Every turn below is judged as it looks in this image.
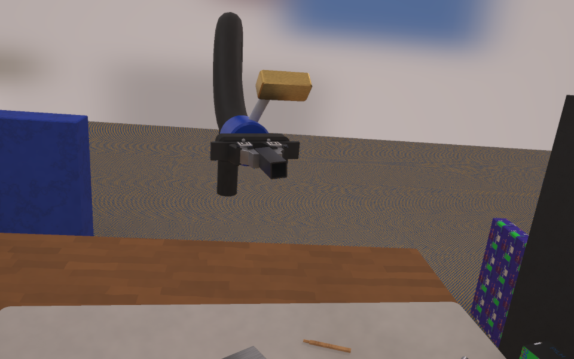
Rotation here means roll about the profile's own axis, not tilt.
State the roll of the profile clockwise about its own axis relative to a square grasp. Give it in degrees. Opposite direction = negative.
-5
